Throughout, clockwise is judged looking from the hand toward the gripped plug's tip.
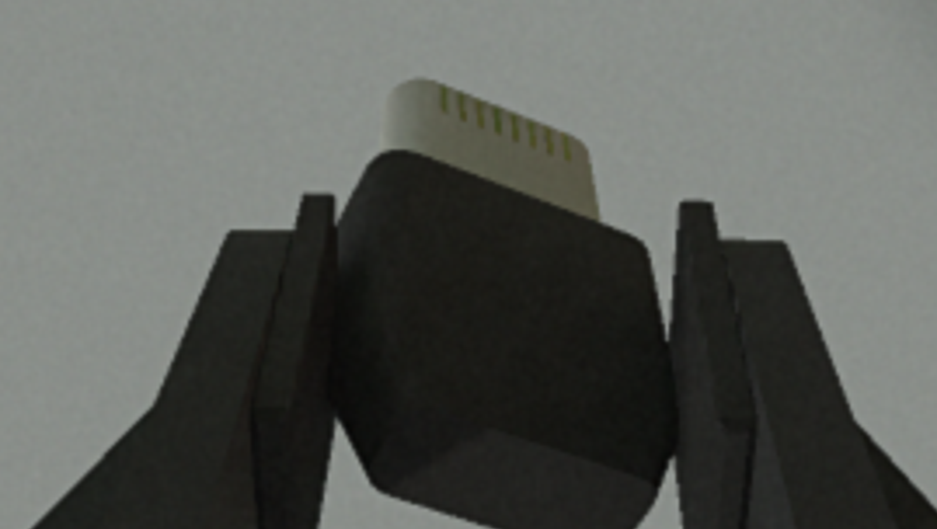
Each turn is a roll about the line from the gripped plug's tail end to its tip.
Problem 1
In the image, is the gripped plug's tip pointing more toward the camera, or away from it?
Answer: Away

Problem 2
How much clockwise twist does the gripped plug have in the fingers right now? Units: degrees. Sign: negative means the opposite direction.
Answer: +26
